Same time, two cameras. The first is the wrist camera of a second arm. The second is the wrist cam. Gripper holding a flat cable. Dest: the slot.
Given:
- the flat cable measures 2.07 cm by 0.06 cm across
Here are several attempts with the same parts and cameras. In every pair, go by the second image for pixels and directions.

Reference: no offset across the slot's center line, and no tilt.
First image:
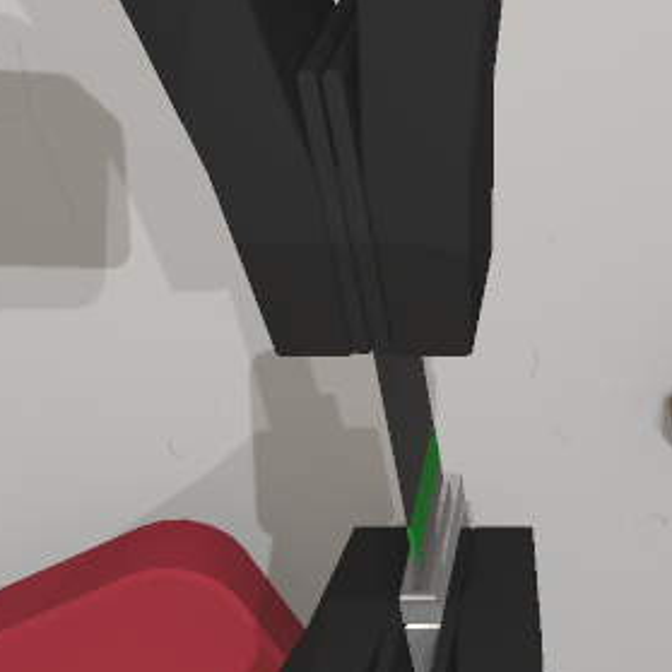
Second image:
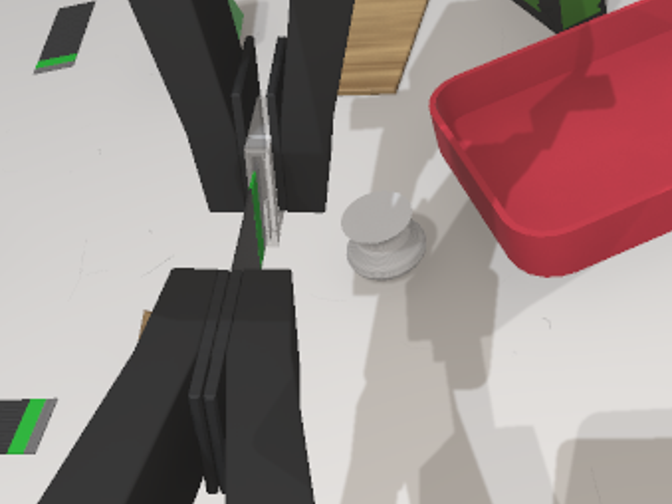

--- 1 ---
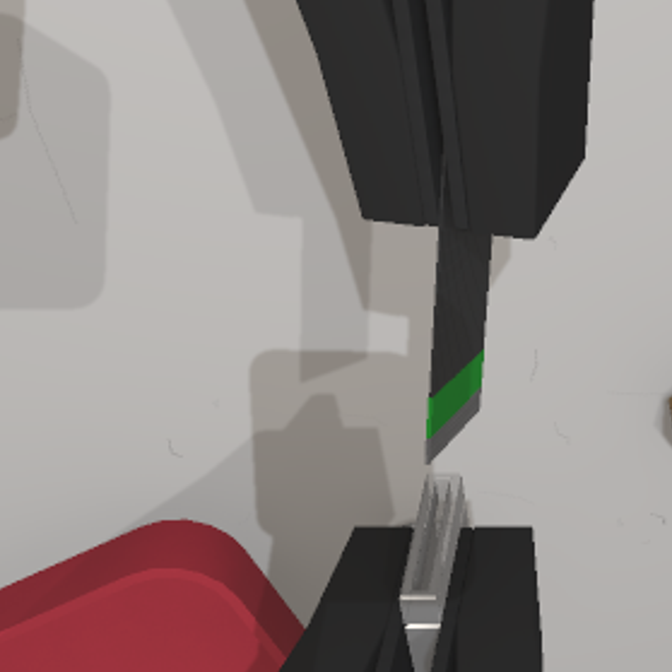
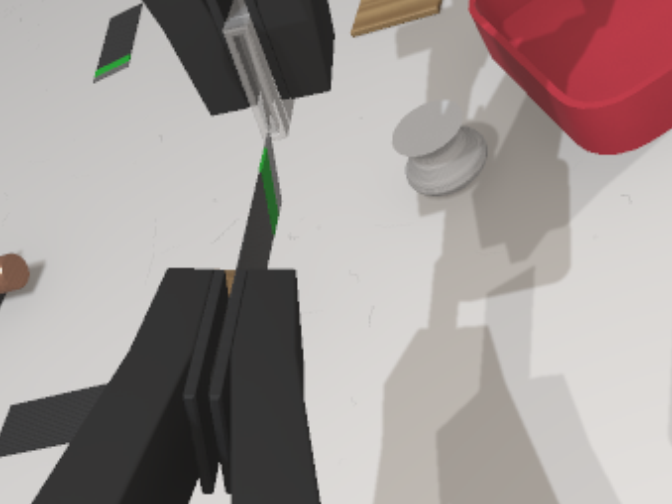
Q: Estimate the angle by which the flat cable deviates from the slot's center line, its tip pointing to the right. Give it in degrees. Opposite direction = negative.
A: 0.4
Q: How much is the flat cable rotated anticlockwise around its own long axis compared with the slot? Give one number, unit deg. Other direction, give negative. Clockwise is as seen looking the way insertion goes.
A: -13.2
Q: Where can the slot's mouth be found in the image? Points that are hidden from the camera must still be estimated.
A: (256, 87)
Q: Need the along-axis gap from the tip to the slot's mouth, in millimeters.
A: 3.0 mm

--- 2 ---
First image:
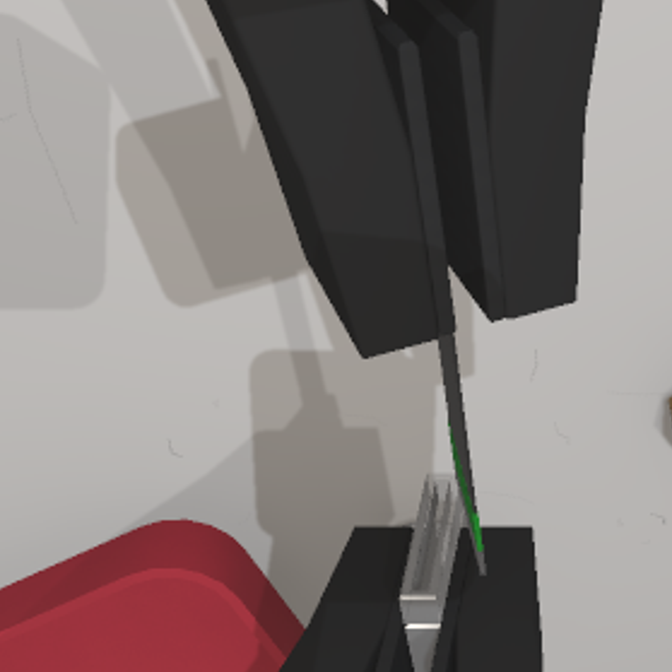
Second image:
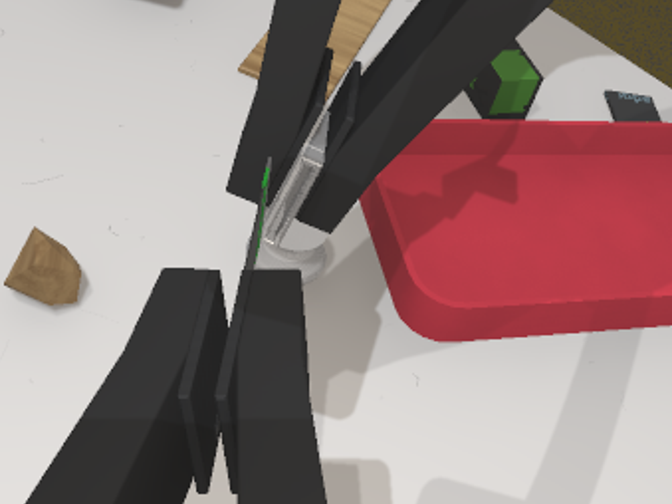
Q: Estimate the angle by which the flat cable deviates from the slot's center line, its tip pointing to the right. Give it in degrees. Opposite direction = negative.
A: 0.7
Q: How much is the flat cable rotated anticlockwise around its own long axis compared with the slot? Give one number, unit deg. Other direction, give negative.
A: 16.2
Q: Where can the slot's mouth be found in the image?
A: (288, 205)
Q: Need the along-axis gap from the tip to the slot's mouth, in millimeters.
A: 3.2 mm

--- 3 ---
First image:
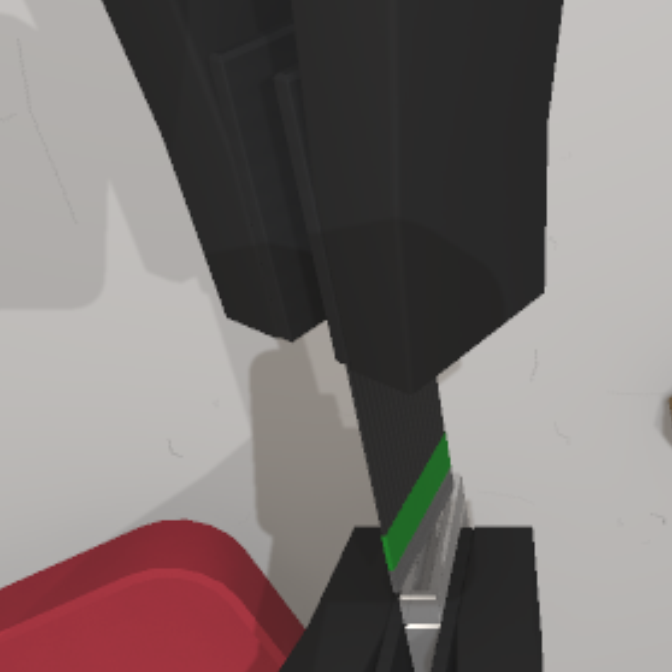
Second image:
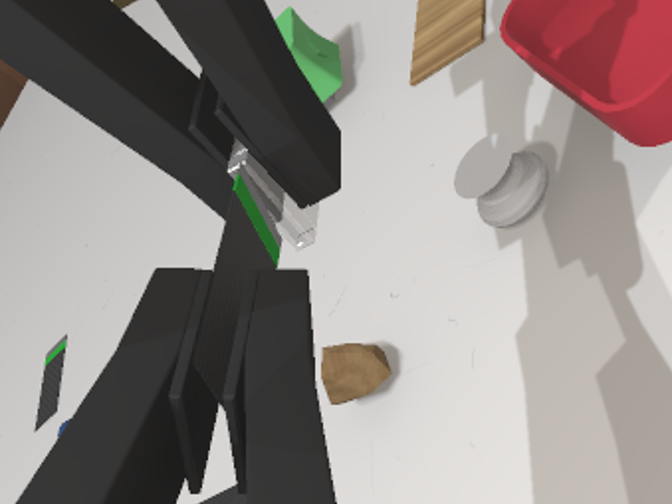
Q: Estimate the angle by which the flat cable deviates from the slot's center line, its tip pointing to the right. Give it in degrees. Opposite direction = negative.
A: 0.2
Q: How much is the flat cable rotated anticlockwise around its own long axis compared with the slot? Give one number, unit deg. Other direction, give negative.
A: -12.9
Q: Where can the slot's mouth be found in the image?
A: (271, 208)
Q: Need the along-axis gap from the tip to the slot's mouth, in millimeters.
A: 1.9 mm
